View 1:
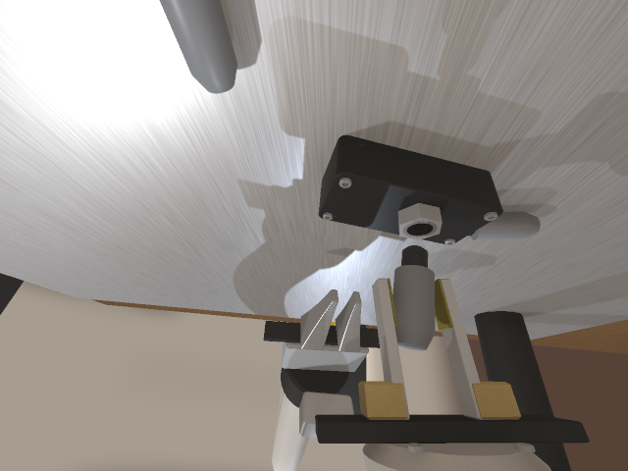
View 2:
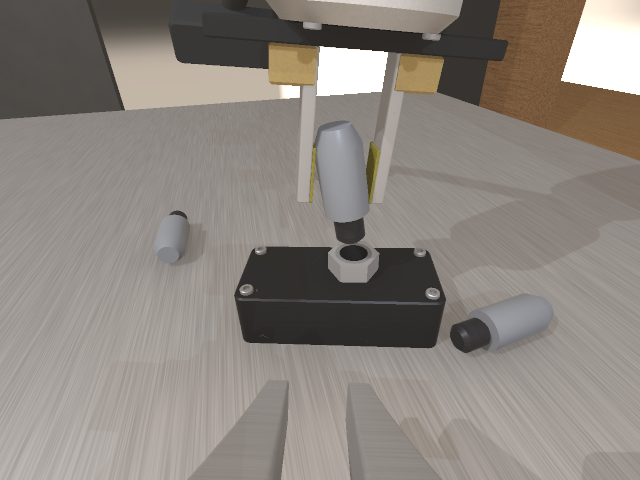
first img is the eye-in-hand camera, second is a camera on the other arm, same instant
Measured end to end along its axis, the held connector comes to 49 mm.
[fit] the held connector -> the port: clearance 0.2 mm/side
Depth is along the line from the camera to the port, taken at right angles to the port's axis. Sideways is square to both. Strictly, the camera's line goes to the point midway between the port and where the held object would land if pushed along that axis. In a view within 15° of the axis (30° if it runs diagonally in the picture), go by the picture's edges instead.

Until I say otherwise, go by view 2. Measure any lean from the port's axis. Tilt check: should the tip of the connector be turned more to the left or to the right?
left
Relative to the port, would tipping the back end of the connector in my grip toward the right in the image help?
Yes
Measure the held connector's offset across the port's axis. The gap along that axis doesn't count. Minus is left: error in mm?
-1.2 mm
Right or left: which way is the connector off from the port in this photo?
It's off to the left.
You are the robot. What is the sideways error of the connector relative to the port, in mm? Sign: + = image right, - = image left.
-1.2 mm
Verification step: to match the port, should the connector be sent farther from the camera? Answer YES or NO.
YES
